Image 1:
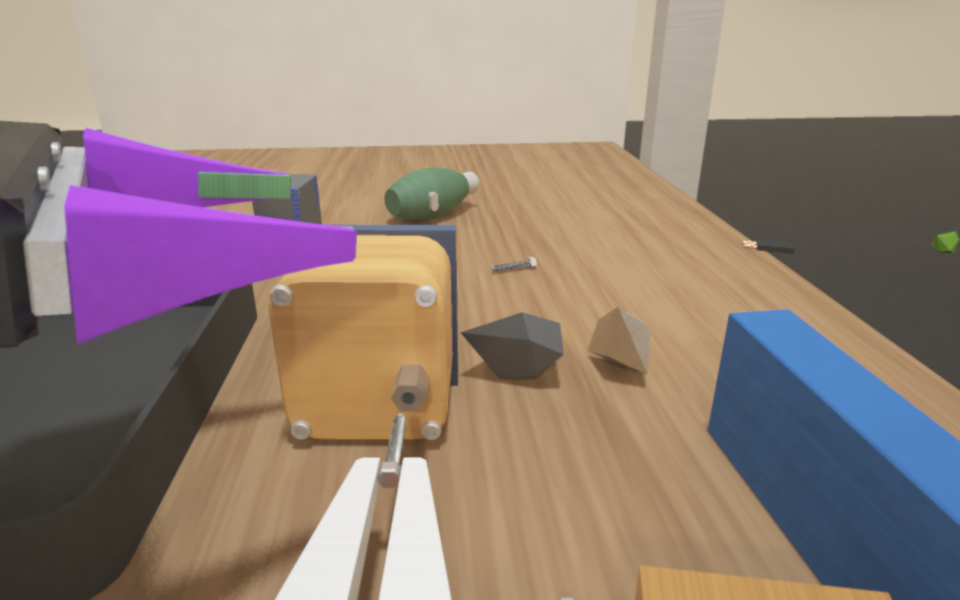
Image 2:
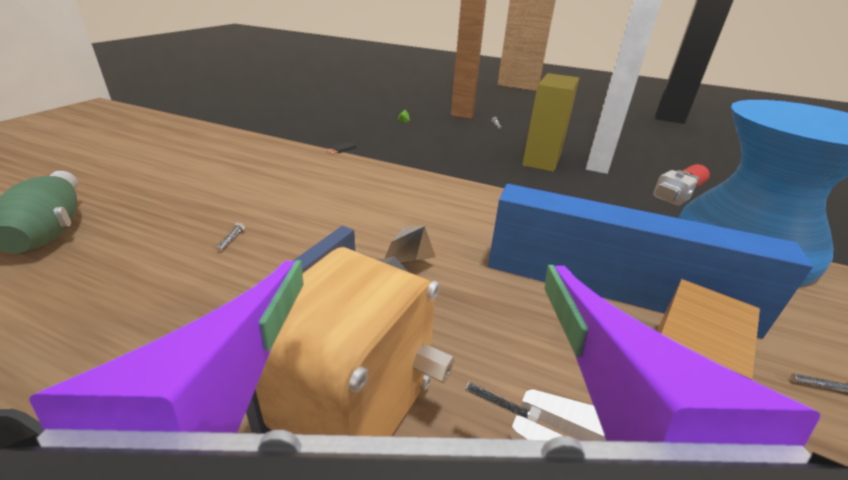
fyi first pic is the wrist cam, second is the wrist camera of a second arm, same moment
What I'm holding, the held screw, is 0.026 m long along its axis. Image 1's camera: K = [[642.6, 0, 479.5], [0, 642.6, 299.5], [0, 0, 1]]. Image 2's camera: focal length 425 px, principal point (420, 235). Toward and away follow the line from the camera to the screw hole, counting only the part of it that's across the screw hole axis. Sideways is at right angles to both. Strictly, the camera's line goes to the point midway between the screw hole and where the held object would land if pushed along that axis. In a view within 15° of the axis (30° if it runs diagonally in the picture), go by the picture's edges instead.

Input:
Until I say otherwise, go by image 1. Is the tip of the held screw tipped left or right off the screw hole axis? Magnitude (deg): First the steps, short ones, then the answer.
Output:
Tip at (400, 419)
20 mm back along its center line: (392, 463)
If it were straight, that would be at (391, 463)
The difference has a component of 0.7 px right
At about 3.72 px/mm, that's 0.7 / 3.72 = 0.2 mm
Its back end leans asin(0.2 / 20) = 1° that way, so its tip points left
Answer: Left, 1°
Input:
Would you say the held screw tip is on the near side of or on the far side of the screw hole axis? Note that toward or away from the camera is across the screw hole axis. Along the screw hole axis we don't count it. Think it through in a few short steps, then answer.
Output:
Image 1: tip at (400, 419), screw hole at (408, 398)
Image 2: tip at (467, 386), screw hole at (448, 370)
Let g be the gap along the axis, d the offset away from image 1's camera, and s the offset to the right in image 1
s ≈ -1.2 mm
In image 1 it looks 6.3 mm out along the axis: 0.57 g + 0.82 d = 6.3
In image 2 it looks 8.4 mm out along the axis: 0.98 g + 0.14 d + 0.17 s = 8.4
Solving: g = 8.5 mm, d = 1.8 mm
Answer: Far side
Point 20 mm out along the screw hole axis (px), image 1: (400, 438)
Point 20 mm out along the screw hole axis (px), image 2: (499, 394)
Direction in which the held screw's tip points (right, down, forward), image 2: [-0.87, -0.31, 0.37]
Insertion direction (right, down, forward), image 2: [-0.87, -0.30, 0.38]
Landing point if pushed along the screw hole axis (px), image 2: (446, 375)
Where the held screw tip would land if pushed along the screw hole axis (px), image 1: (403, 402)
